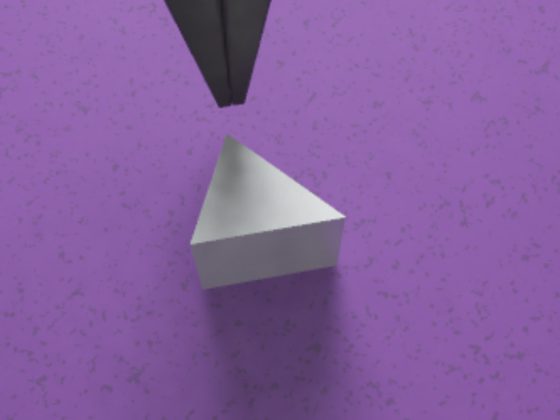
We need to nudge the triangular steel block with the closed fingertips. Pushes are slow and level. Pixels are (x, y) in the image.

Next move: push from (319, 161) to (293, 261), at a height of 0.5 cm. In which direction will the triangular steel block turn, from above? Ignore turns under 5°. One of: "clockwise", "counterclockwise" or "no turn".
clockwise
